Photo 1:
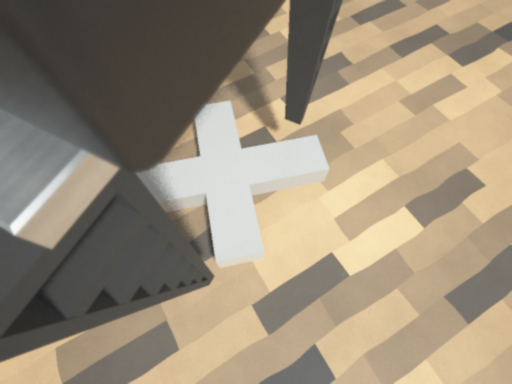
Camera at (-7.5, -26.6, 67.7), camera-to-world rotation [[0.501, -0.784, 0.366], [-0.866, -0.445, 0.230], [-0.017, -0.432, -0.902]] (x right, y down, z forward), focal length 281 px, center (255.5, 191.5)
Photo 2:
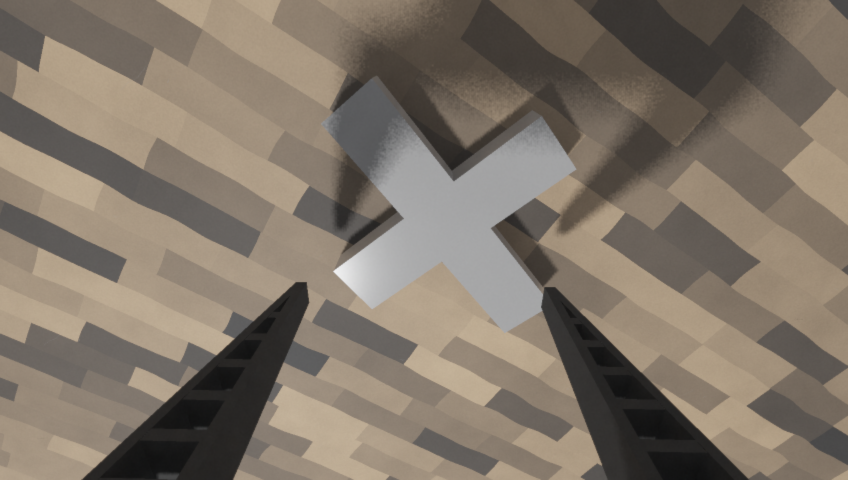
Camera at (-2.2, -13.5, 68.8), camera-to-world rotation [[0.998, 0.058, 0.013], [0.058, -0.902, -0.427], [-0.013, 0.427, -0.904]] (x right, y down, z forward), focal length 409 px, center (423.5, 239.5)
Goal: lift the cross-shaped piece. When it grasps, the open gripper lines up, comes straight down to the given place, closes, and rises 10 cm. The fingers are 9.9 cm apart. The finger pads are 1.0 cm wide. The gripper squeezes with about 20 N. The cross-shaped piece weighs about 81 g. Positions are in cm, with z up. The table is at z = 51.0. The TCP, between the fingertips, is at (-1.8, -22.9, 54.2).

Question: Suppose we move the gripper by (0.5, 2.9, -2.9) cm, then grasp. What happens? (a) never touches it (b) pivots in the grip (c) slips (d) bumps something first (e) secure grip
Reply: e

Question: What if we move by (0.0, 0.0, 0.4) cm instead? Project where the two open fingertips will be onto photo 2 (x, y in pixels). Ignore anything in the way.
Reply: (305, 298) and (545, 302)

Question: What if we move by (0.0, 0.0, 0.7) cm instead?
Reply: (303, 301) and (546, 306)
